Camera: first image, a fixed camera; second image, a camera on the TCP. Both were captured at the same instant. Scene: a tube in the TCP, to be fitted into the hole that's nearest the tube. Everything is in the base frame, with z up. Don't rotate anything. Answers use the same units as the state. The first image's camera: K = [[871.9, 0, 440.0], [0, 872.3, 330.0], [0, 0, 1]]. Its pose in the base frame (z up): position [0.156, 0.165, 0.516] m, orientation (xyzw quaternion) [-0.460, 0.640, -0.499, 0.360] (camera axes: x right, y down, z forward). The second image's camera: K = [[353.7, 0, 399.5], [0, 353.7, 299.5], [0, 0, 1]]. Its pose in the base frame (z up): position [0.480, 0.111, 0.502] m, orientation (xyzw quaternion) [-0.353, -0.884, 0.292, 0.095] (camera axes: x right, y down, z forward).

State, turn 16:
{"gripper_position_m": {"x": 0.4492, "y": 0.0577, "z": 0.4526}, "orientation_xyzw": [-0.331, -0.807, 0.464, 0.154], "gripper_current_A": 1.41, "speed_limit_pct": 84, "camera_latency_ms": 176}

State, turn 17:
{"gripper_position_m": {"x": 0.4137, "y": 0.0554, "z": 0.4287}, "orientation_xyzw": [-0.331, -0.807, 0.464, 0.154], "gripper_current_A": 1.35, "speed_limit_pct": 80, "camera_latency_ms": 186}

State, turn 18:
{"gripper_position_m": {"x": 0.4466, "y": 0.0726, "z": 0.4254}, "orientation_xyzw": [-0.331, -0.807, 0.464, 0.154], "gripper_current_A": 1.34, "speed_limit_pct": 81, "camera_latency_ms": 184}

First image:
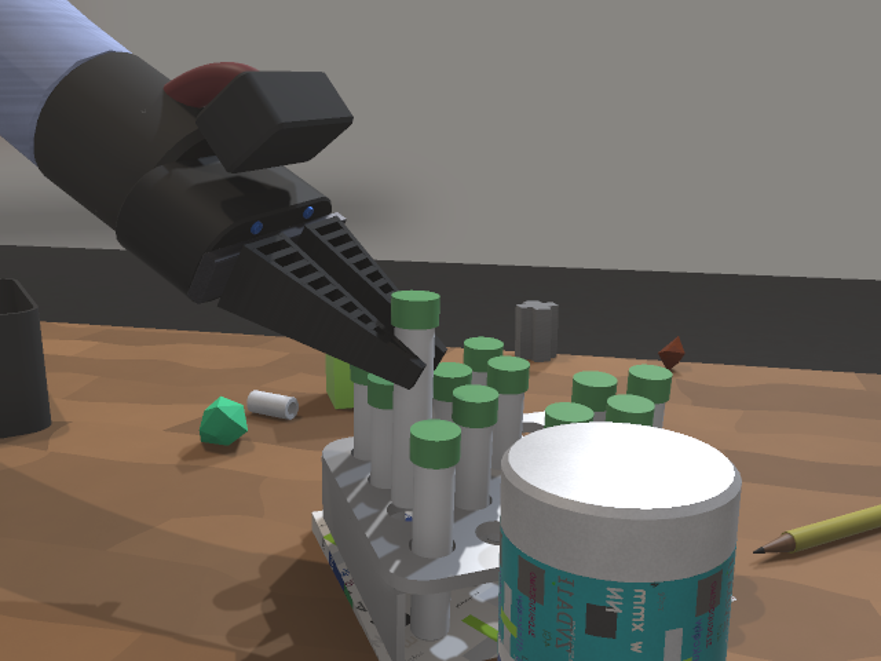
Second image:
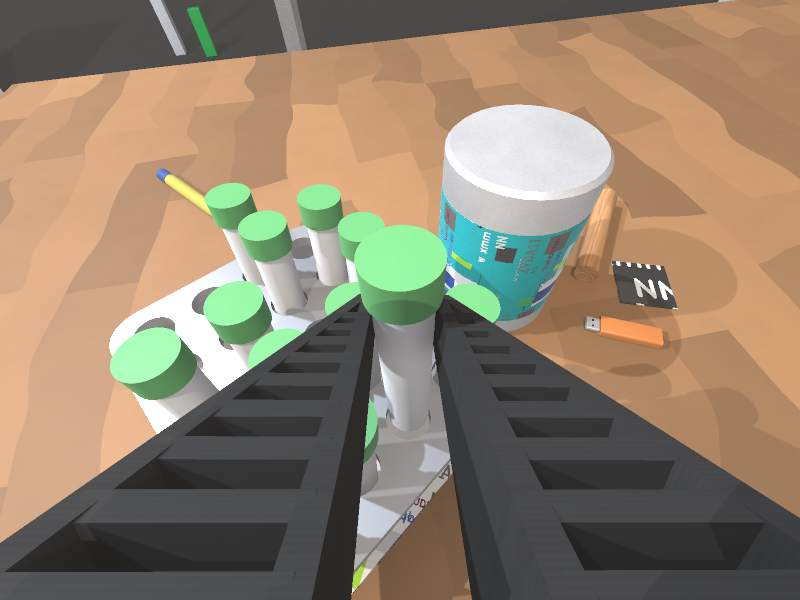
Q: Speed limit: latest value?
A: 81%
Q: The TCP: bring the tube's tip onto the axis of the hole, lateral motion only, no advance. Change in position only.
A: {"x": 0.0003, "y": 0.0003, "z": 0.0000}
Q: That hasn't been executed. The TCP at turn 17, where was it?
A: {"x": 0.4137, "y": 0.0554, "z": 0.4287}
